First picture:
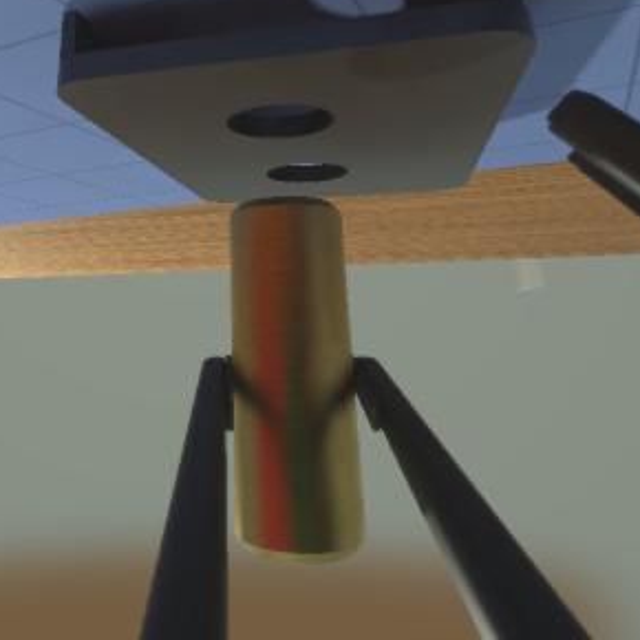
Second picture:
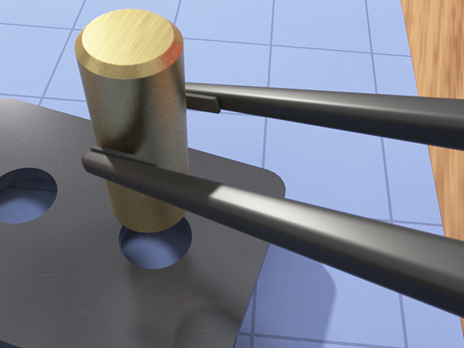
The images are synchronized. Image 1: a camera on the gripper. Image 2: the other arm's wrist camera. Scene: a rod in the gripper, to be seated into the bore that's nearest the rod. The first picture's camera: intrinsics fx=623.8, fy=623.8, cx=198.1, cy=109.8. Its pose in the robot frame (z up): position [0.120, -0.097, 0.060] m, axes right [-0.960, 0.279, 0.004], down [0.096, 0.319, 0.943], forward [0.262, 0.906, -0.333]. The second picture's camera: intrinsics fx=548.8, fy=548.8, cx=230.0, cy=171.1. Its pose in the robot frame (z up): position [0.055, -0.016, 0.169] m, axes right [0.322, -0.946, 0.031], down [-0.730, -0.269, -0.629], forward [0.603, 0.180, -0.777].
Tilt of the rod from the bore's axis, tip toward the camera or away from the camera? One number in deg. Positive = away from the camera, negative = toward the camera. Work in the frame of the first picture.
0
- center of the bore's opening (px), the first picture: (280, 122)
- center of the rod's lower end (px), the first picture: (284, 205)
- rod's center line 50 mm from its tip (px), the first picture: (297, 476)
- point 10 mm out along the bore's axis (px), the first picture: (282, 166)
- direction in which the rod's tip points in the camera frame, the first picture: [0.00, -0.94, 0.33]
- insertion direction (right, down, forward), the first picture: [0.00, -0.94, 0.33]
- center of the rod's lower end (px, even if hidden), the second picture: (151, 203)
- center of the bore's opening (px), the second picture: (155, 236)
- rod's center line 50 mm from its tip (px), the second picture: (133, 74)
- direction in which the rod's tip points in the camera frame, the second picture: [-0.03, 0.63, 0.78]
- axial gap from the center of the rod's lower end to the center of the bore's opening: 18.4 mm
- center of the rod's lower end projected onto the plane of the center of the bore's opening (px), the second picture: (155, 236)
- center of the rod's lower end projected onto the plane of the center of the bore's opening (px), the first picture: (280, 122)
